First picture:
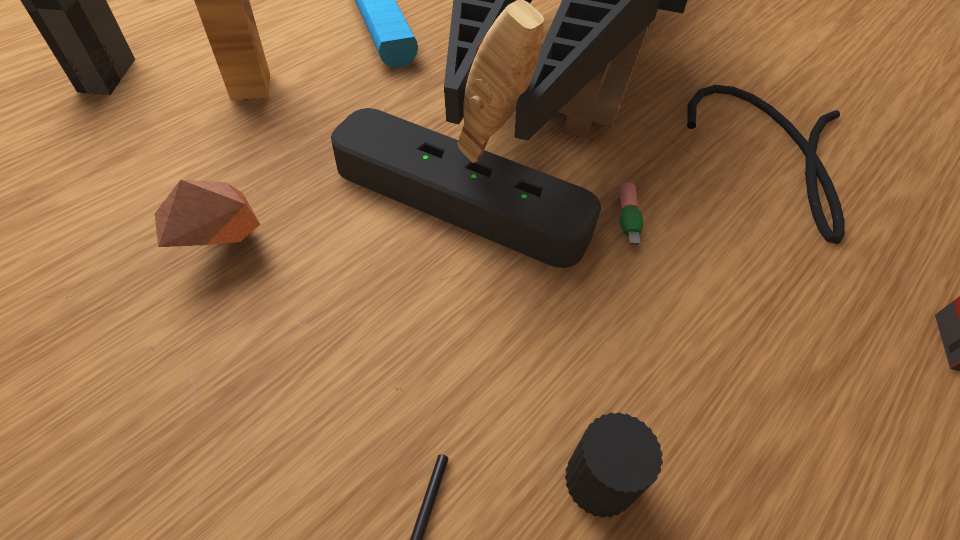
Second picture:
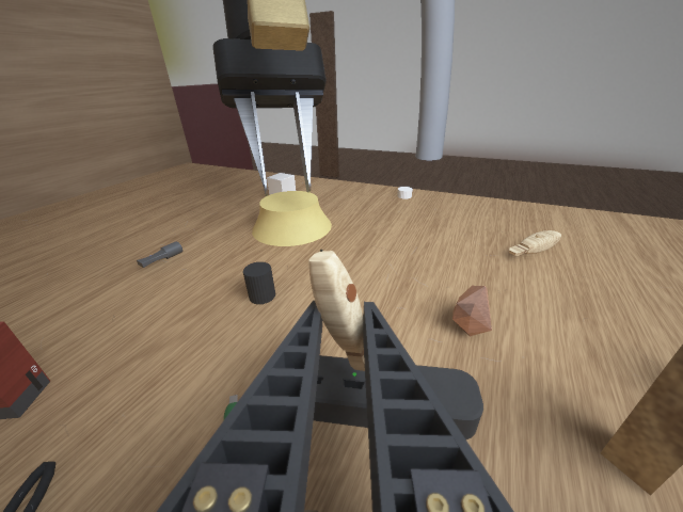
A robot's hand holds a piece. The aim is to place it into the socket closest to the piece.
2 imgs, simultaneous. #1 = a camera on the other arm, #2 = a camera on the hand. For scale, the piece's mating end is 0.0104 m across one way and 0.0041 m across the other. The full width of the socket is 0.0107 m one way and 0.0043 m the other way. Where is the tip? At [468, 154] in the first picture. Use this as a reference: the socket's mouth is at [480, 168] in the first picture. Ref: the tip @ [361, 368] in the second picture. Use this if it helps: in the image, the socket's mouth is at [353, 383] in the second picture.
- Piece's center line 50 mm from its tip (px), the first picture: [508, 56]
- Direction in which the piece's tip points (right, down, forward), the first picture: [-0.26, 0.42, 0.87]
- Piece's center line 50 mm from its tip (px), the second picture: [332, 287]
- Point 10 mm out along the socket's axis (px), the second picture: [353, 370]
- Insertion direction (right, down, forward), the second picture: [0.03, 0.86, 0.51]
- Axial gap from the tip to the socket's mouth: 8 mm
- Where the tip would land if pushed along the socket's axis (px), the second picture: [361, 378]
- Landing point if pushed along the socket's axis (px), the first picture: [467, 170]
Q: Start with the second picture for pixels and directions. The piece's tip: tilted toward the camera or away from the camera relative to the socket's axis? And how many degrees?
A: Toward, 5°
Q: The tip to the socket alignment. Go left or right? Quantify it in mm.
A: Left, 4 mm
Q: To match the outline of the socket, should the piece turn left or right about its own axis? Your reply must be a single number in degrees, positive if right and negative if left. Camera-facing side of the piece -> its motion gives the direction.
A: 16
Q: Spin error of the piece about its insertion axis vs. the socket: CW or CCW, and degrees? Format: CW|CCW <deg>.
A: CW 16
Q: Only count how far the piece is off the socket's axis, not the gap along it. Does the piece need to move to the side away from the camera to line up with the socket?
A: No
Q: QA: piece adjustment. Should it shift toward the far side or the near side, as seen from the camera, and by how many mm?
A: Near side, 3 mm
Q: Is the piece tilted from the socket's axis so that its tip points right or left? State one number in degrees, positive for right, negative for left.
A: 15
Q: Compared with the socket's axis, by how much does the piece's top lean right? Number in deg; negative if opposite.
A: -15
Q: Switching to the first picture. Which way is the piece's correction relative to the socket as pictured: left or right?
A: Right
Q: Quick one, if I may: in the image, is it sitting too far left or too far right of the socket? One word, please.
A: left
